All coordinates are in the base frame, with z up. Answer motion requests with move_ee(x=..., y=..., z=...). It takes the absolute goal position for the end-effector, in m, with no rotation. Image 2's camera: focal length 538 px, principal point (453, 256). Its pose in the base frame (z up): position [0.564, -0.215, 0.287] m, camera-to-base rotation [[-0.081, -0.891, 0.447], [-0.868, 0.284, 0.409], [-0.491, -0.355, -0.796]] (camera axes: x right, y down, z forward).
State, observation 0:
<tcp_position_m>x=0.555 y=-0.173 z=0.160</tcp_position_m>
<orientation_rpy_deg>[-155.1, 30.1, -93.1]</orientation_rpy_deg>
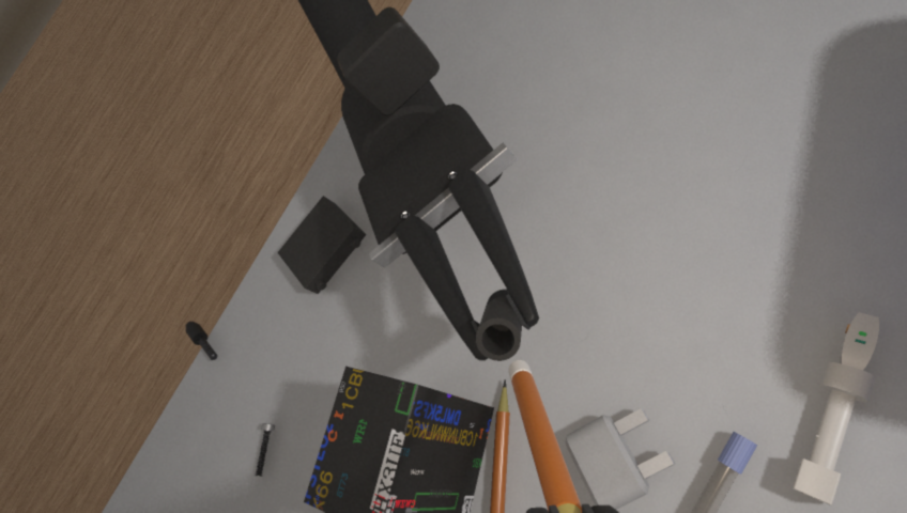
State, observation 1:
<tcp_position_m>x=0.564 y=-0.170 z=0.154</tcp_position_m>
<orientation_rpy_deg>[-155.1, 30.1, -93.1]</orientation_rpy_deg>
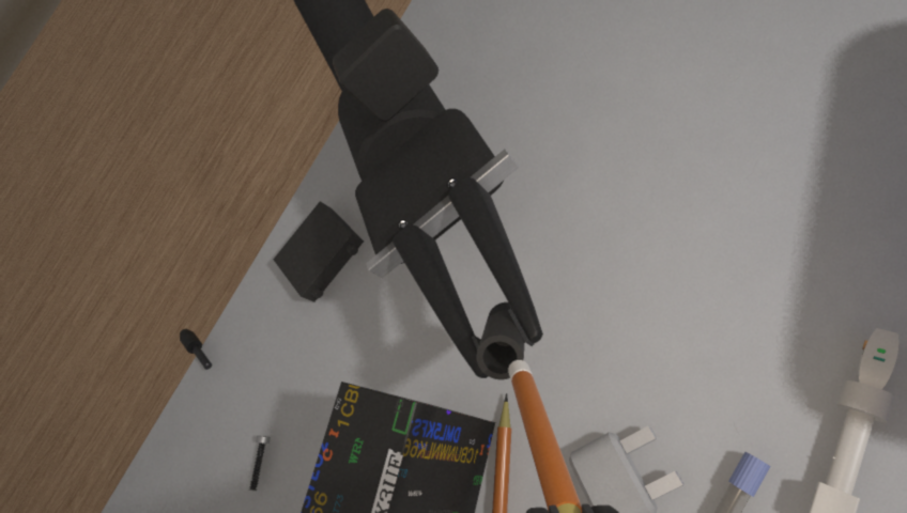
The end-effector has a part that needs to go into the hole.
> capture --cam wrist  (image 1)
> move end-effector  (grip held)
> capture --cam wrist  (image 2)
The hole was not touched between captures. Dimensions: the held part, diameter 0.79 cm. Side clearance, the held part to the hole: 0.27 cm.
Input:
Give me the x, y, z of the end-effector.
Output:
x=0.564 y=-0.170 z=0.154

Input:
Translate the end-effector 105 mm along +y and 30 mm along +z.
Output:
move_ee(x=0.564, y=-0.065, z=0.184)

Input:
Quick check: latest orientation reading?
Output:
[-155.1, 30.1, -93.1]

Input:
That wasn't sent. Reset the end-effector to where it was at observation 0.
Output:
move_ee(x=0.555, y=-0.173, z=0.160)

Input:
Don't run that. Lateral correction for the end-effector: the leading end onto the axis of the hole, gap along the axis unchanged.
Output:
move_ee(x=0.565, y=-0.163, z=0.157)
